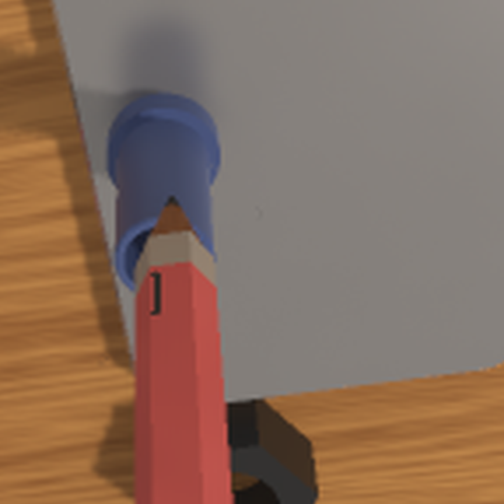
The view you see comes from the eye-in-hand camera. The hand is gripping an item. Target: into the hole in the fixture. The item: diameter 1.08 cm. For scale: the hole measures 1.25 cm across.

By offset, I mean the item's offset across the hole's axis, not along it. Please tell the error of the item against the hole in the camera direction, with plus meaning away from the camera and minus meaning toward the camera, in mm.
-12 mm

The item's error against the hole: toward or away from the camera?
Toward

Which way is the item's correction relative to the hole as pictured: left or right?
Left

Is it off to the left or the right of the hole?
right
